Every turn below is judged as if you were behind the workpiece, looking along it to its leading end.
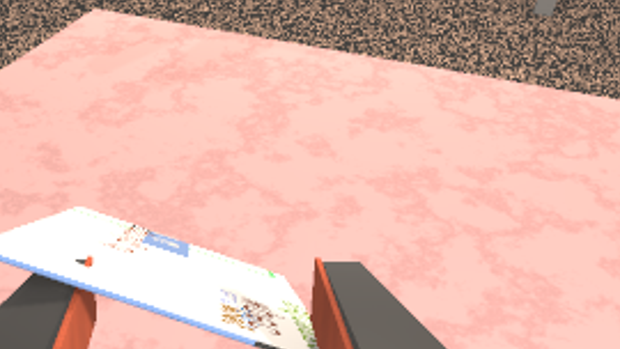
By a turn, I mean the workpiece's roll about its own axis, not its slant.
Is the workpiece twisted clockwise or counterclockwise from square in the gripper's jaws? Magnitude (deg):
18.5 degrees clockwise
